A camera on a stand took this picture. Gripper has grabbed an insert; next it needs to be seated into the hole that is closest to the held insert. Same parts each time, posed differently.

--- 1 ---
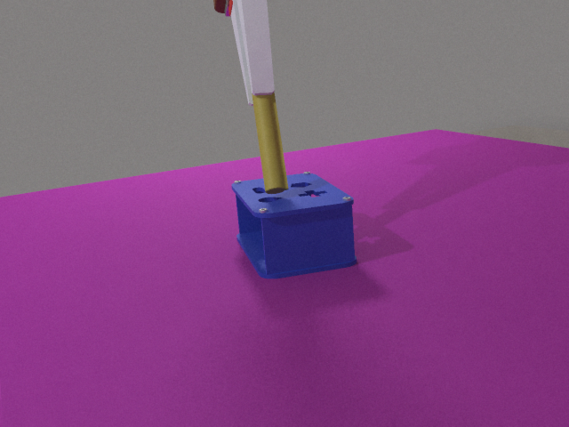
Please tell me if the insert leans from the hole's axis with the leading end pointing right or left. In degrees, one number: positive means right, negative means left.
3
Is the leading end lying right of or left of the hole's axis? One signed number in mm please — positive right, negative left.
5
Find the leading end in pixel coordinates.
(275, 191)
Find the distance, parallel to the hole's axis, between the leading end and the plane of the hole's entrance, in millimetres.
5 mm

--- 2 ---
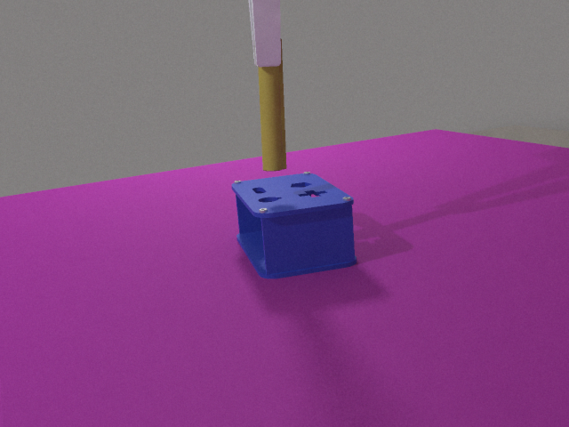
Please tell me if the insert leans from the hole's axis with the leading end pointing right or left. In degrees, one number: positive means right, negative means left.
-2
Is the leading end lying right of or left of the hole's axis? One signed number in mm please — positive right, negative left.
5
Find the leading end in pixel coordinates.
(273, 169)
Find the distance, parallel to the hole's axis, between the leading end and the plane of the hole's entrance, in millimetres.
19 mm

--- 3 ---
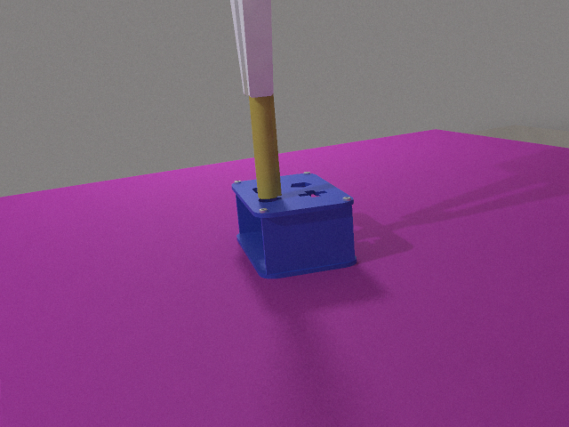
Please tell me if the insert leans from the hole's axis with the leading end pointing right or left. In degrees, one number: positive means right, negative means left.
0
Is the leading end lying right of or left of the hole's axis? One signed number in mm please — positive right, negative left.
0
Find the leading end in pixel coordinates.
(268, 197)
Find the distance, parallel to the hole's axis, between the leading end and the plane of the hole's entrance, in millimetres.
2 mm
